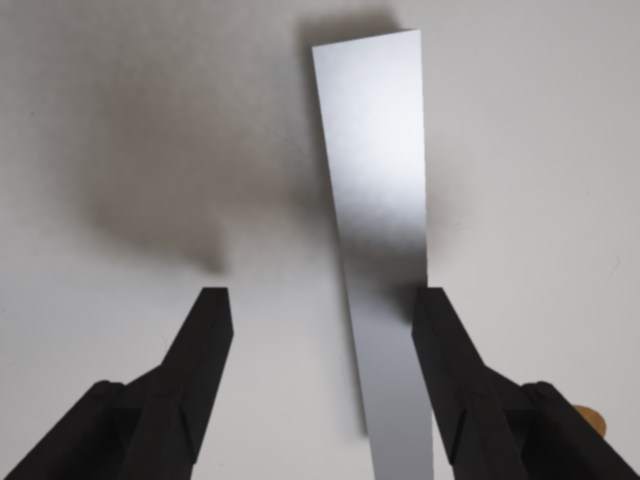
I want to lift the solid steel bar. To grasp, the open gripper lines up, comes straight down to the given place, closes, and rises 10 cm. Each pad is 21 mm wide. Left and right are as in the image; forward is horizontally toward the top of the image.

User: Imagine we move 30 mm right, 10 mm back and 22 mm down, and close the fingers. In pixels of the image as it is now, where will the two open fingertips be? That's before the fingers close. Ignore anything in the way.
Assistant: (316, 298) and (472, 298)

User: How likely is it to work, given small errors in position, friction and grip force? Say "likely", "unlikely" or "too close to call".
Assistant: likely
